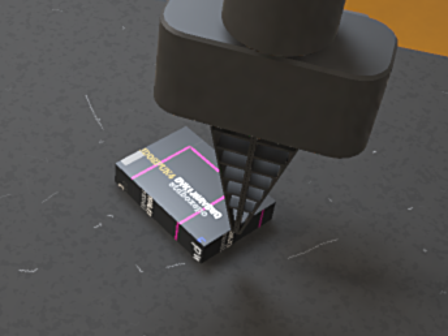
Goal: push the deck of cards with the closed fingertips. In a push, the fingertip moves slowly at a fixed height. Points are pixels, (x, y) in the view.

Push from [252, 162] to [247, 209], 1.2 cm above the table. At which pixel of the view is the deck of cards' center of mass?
[193, 191]

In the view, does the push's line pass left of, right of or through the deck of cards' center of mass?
Right of it

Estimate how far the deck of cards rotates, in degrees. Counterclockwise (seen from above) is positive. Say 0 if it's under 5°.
-22
